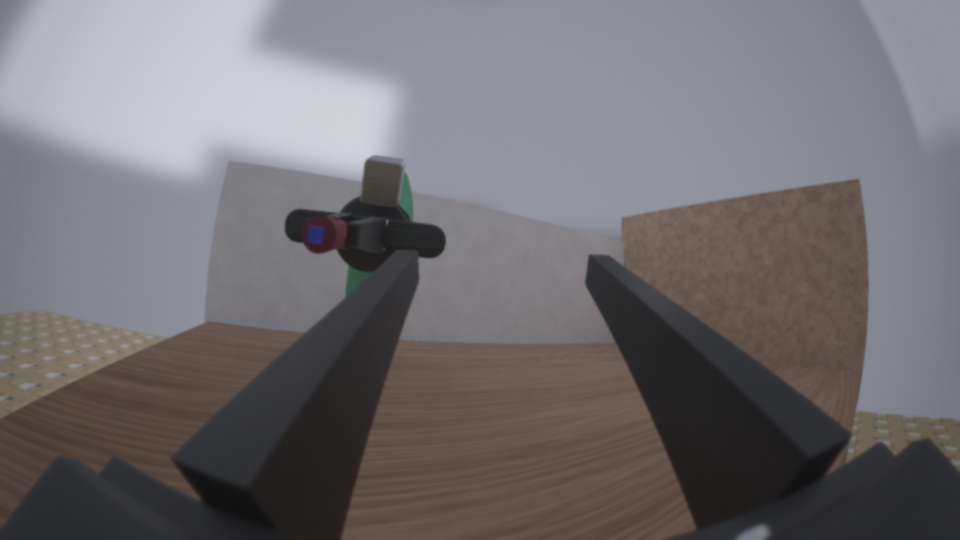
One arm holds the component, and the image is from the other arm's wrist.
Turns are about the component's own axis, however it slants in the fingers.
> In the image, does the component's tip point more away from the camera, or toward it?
toward
